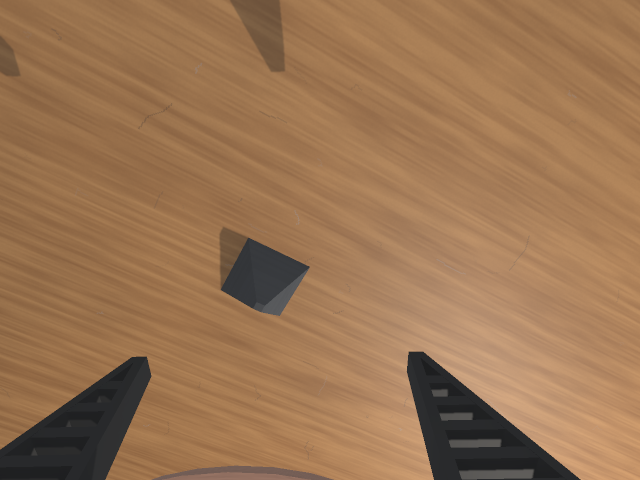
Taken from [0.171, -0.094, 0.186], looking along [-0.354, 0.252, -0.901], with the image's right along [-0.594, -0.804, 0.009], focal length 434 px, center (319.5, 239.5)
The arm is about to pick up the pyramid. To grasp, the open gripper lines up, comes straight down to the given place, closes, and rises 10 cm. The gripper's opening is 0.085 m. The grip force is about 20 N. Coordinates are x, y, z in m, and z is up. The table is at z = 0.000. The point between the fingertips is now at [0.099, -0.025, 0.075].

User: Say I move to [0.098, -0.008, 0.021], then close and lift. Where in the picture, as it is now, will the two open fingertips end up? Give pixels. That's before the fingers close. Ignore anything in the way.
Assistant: [166, 302] and [354, 299]

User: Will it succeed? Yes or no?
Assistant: No

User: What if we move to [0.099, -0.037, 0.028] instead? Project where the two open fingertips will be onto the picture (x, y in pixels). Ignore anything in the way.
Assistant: [207, 275] and [409, 272]

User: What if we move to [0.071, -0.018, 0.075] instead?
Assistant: [193, 425] and [431, 421]

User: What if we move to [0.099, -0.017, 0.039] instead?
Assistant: [164, 315] and [372, 311]
